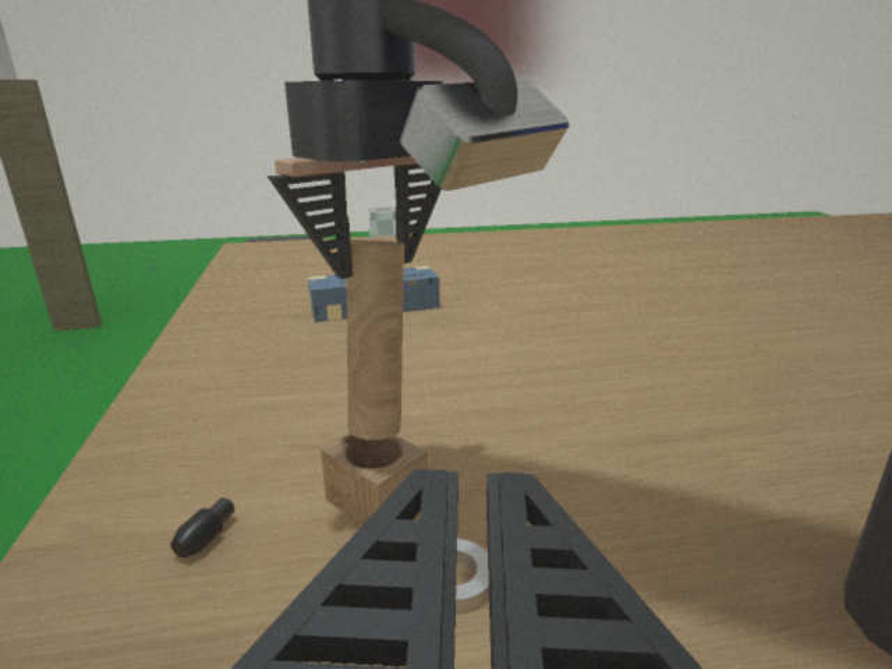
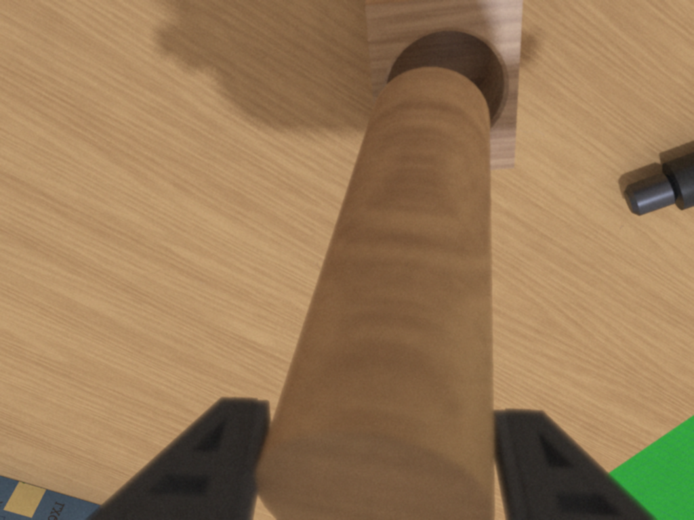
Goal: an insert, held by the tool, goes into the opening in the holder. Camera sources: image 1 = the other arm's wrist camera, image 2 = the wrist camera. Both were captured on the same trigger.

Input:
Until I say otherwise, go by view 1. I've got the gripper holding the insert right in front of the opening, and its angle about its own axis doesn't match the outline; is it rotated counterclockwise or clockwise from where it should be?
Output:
It's rotated 6.8° clockwise from where it should be.
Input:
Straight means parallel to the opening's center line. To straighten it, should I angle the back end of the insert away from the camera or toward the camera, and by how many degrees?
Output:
Toward the camera, 8.4 degrees
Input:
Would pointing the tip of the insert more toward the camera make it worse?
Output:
Yes
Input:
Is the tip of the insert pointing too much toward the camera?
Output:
Yes
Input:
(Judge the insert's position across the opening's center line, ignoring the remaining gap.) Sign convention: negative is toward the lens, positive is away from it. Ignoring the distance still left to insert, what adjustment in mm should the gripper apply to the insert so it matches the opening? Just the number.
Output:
-6
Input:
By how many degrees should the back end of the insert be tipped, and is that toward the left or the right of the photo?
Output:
3.4°, toward the left.
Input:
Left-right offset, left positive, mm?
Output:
-1 mm
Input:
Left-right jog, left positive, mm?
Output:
1 mm
